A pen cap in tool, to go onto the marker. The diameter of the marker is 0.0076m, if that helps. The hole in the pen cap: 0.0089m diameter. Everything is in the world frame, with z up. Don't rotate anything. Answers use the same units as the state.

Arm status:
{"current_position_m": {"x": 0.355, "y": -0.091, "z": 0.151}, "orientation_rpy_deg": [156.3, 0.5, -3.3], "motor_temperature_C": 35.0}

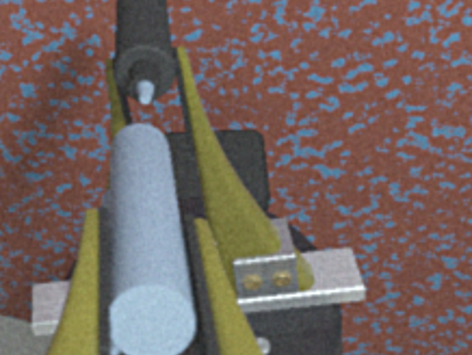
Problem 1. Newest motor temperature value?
35.0 C
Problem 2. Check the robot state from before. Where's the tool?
{"x": 0.355, "y": -0.091, "z": 0.151}
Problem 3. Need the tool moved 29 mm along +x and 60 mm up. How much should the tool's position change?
{"x": 0.029, "y": 0.000, "z": 0.060}
